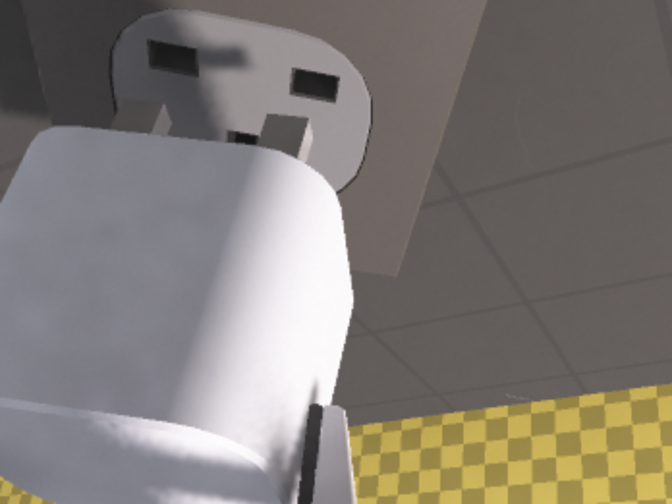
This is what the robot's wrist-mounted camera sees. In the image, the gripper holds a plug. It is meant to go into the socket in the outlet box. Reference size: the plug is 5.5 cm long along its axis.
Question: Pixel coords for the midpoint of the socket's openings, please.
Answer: (243, 119)
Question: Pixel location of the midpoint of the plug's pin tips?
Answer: (233, 161)
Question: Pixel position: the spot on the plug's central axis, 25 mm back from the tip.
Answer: (188, 290)
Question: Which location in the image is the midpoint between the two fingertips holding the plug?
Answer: (147, 406)
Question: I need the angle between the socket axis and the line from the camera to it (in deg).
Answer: 42.8
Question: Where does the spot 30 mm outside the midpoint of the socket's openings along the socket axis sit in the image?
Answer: (215, 259)
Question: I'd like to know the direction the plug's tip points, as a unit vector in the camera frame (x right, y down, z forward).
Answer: [0.17, -0.89, 0.43]
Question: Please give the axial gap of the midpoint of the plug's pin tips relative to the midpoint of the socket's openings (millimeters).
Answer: 10.9
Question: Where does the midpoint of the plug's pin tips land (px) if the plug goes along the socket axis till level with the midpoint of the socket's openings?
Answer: (242, 114)
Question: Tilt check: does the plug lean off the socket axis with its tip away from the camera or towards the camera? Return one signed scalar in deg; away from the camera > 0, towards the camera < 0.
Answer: -5.4
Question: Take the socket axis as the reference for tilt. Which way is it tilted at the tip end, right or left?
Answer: right
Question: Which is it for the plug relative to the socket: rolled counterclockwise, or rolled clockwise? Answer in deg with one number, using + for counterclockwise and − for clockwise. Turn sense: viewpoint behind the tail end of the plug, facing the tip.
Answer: 12.5
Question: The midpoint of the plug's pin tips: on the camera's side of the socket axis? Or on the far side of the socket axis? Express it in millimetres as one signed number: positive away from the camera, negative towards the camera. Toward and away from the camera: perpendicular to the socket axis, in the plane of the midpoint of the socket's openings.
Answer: -1.0
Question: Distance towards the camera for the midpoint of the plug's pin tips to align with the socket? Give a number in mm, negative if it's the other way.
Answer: -1.0
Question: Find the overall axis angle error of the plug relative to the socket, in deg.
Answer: 7.9
